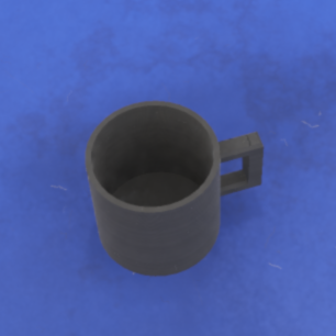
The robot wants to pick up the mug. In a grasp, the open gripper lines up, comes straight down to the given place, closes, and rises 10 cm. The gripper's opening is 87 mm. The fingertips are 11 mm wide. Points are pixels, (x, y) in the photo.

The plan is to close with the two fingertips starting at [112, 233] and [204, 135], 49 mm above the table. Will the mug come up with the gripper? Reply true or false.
true
